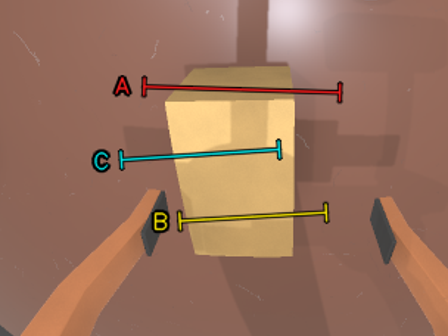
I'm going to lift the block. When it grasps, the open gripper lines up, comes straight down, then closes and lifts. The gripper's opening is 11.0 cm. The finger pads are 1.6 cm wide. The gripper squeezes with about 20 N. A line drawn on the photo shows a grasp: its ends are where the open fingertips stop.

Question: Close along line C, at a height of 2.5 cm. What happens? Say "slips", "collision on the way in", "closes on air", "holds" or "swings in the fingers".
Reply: collision on the way in
